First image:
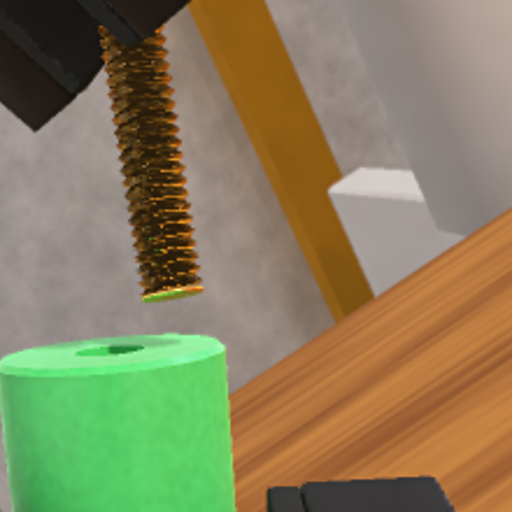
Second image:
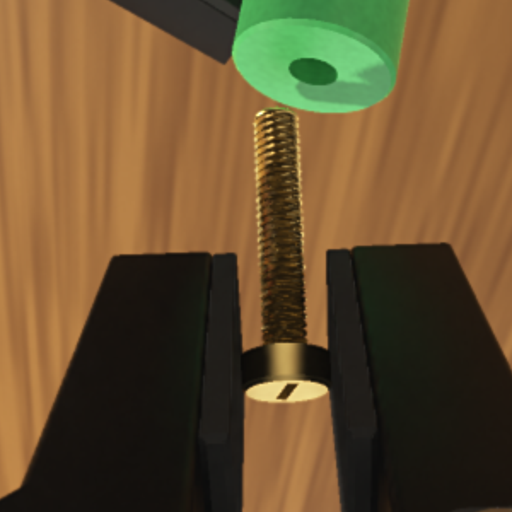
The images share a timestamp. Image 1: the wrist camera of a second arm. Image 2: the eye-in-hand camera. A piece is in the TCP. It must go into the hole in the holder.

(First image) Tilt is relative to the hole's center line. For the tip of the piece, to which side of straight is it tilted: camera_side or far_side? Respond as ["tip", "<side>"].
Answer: ["tip", "camera_side"]

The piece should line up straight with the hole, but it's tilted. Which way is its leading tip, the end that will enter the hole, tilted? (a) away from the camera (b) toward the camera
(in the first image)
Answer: b

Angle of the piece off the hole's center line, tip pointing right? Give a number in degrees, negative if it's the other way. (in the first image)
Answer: 4.3

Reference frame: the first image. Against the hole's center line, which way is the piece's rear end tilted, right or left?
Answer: left

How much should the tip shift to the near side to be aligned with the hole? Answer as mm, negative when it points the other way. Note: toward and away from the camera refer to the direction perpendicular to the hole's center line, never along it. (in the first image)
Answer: -1

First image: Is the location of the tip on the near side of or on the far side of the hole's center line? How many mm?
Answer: near side, 1 mm

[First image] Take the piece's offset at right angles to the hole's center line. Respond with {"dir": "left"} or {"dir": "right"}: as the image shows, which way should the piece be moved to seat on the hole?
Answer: {"dir": "left"}

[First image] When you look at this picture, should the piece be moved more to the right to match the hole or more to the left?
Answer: left
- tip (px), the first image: x=172, y=297
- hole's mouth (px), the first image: x=109, y=350
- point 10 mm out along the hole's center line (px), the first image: x=94, y=181
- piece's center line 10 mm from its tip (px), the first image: x=146, y=126
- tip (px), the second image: x=275, y=117
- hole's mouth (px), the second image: x=313, y=71
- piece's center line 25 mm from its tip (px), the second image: x=286, y=390
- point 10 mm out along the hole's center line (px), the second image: x=293, y=177
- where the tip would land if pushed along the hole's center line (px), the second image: x=281, y=87
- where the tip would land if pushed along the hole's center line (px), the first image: x=176, y=347
